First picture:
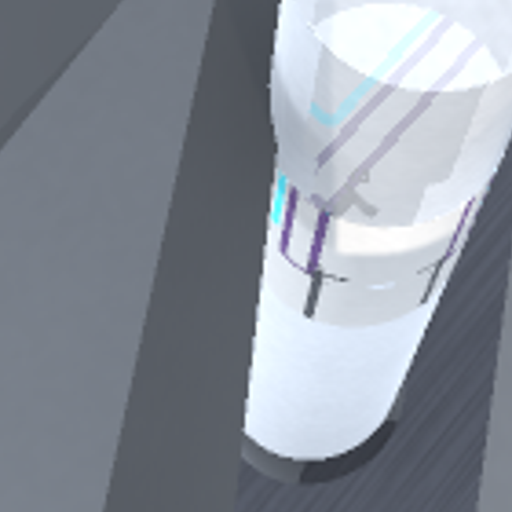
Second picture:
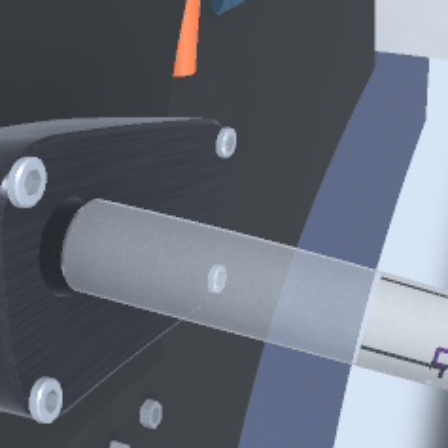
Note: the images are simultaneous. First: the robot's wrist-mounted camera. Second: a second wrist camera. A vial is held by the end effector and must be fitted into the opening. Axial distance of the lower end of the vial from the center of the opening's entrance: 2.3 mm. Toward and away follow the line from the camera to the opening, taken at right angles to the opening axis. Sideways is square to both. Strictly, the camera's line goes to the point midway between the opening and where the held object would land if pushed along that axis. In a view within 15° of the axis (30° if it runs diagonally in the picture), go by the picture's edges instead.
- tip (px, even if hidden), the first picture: (313, 380)
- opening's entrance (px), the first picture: (314, 397)
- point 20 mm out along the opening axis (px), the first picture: (280, 340)
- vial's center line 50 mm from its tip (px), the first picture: (360, 216)
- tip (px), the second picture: (83, 243)
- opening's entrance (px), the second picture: (69, 247)
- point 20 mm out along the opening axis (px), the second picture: (172, 256)
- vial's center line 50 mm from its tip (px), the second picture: (385, 323)
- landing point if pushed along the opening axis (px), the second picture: (72, 242)
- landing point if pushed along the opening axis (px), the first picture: (316, 386)

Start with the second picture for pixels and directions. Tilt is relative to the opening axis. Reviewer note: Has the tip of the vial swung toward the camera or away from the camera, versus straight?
The tip has swung 8° toward the camera.

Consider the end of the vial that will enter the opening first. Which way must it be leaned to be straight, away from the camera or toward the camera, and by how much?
Away from the camera, 8°

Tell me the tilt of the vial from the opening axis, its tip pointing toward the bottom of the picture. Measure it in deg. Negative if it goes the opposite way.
-7

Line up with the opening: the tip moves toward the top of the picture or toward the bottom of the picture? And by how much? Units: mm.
down, 0.7 mm

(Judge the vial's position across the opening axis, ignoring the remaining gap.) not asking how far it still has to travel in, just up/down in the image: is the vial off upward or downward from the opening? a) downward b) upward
b

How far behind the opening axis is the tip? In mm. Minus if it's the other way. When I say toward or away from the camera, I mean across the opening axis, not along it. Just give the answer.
0.6

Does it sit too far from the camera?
Yes.
